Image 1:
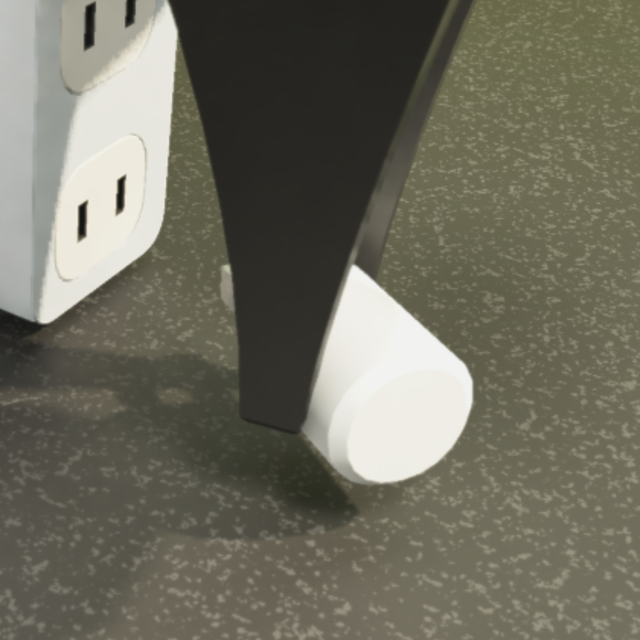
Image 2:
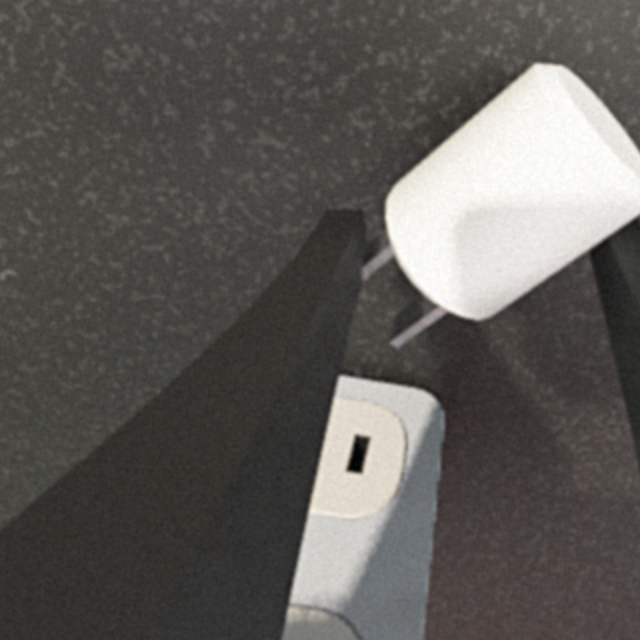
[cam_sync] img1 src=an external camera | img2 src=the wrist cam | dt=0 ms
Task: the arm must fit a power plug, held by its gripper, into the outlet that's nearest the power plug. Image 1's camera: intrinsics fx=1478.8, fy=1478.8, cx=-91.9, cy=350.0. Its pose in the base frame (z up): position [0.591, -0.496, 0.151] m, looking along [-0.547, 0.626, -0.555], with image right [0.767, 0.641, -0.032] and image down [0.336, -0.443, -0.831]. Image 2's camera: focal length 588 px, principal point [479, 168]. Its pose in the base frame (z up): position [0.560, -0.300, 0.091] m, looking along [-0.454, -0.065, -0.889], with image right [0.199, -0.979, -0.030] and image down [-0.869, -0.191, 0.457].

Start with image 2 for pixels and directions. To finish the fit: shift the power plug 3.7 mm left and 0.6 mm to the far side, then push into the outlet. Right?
Not yet. Tilt the power plug's back end 34° left and 7° to the far side, pivoting on its tip. Then make that move, and slide it straight in.
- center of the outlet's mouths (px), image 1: [101, 208]
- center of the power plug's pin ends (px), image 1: [258, 273]
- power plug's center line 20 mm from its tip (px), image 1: [315, 331]
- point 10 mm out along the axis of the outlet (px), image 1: [147, 223]
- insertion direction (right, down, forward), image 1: [-0.77, -0.34, 0.55]
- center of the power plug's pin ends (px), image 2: [365, 310]
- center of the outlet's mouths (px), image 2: [324, 448]
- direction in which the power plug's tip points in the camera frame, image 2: [-0.72, 0.59, 0.35]
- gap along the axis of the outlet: 34.5 mm
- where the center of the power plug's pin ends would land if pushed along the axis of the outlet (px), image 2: [344, 451]
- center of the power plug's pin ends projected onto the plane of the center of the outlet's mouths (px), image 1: [90, 215]
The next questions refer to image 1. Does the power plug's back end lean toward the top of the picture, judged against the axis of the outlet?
no
